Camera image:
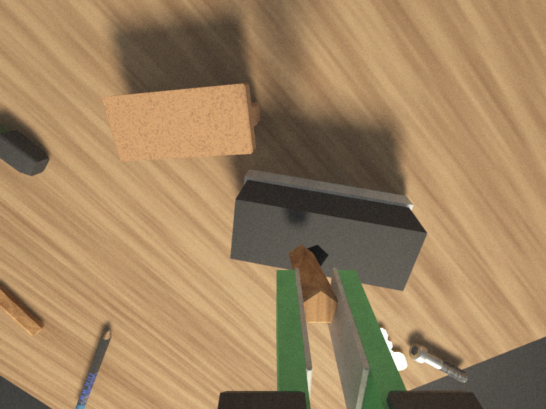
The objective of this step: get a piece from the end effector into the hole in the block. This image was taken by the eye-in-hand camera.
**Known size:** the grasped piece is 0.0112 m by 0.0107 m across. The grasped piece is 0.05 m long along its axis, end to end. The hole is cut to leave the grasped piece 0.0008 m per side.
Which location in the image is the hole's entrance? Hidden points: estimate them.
(314, 256)

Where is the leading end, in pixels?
(300, 256)

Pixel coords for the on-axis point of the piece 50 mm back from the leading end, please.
(320, 307)

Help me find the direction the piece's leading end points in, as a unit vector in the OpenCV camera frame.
[-0.02, -0.12, 0.99]

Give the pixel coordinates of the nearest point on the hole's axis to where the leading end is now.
(314, 270)

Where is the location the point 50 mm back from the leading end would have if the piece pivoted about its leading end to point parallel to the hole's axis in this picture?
(293, 350)

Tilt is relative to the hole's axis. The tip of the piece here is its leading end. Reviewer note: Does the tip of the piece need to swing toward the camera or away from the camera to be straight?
The tip needs to swing 18° toward the camera.

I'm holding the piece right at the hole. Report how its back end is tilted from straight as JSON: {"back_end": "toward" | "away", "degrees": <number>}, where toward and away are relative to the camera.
{"back_end": "toward", "degrees": 18}

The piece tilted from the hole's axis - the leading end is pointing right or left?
left

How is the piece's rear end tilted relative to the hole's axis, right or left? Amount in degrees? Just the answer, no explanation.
right, 8°

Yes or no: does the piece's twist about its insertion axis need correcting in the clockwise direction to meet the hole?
Yes

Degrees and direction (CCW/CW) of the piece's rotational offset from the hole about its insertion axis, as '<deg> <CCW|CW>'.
8 CCW

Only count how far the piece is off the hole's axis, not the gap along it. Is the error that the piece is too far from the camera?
No

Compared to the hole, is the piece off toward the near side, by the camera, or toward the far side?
Toward the near side, 7.2 mm.
